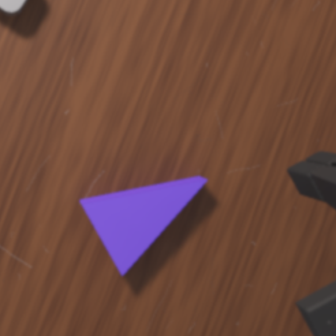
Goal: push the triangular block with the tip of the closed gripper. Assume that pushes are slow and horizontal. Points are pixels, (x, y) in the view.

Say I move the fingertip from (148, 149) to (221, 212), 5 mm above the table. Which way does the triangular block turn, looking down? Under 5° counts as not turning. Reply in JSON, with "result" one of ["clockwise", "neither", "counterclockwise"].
{"result": "clockwise"}
